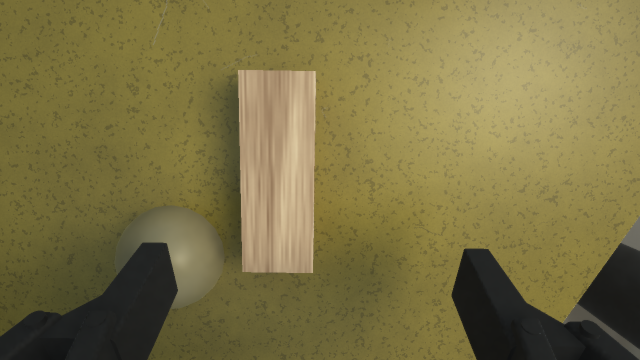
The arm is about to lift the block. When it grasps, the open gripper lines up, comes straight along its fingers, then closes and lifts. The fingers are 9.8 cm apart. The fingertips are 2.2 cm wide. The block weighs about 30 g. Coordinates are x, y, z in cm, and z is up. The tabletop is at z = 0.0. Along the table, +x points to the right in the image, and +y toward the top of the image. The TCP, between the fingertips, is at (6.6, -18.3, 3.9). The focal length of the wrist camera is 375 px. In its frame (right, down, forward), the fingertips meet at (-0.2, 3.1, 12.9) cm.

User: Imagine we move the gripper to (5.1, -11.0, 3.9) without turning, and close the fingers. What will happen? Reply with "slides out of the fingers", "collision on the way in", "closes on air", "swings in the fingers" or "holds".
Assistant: closes on air

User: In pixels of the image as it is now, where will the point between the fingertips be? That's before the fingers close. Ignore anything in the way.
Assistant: (268, 51)

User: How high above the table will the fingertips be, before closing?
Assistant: 3.9 cm
